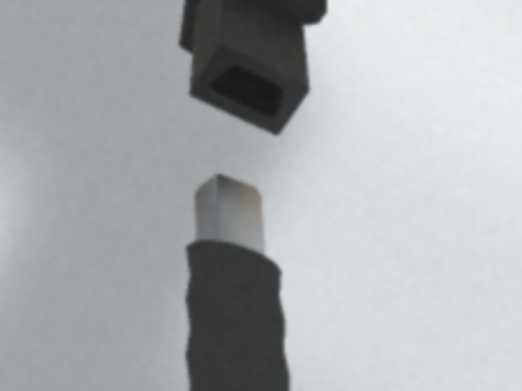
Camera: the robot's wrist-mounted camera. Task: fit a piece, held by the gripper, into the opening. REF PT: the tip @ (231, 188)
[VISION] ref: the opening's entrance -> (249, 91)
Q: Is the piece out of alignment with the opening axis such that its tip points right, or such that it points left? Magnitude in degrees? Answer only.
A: 2° left

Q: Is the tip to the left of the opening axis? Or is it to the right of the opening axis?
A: left

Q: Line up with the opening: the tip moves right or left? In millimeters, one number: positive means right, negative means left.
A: 2.3

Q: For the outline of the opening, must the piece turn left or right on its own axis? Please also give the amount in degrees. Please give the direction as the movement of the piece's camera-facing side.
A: 0°

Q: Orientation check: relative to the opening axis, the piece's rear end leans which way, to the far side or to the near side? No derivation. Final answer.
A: far side

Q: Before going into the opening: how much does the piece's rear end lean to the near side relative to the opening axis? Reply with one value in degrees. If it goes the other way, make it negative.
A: -8

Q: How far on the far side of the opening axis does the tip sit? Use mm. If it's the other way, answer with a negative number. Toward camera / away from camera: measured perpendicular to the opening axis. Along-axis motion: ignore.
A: 6.9

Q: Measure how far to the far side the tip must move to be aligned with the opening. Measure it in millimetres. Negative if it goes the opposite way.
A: -6.9
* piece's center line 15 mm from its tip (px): (235, 281)
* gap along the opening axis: 12.0 mm
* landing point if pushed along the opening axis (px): (232, 134)
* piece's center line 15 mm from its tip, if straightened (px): (230, 268)
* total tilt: 8°
